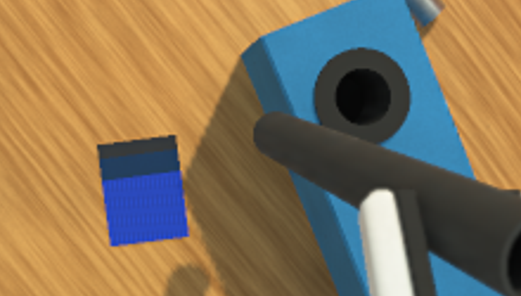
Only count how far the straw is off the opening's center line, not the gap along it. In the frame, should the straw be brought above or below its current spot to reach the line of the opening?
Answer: Above
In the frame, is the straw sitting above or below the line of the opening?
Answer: Below
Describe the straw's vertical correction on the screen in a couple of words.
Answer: Move it up
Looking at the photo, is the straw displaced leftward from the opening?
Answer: Yes
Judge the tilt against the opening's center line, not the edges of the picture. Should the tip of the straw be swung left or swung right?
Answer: It should be swung right.
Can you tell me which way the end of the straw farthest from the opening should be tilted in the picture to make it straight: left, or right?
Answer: Left
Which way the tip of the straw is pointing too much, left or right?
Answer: It points too much to the left.
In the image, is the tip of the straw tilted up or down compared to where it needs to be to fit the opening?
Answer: up
